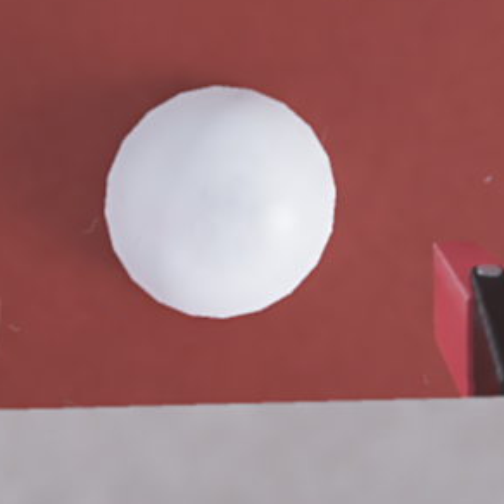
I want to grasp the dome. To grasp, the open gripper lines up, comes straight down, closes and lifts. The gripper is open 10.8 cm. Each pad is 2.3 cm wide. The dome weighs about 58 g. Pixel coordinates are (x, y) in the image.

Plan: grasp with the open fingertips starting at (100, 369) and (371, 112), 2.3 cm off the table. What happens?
It slips out of the fingers as they lift.
